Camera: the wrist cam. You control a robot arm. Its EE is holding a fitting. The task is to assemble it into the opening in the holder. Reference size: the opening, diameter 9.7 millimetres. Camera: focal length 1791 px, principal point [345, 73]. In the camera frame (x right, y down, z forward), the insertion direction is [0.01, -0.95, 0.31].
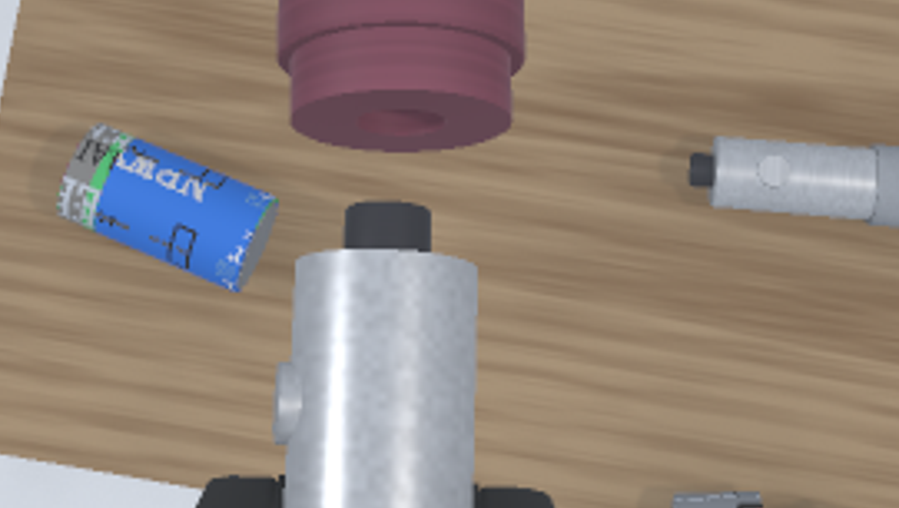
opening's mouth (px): [400, 122]
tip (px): [388, 209]
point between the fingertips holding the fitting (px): [378, 497]
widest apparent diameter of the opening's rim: 93 px
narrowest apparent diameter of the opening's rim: 26 px
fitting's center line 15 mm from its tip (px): [382, 364]
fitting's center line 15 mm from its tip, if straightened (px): [387, 364]
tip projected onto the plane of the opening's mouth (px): [388, 95]
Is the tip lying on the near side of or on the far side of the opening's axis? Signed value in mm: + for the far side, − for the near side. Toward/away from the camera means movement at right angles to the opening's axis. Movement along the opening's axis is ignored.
-10
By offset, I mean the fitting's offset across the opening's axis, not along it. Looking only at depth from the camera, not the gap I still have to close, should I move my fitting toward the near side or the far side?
Toward the far side.
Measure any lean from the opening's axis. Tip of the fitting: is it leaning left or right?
Right.
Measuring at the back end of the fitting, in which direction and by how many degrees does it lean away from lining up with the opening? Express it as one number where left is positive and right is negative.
+2°
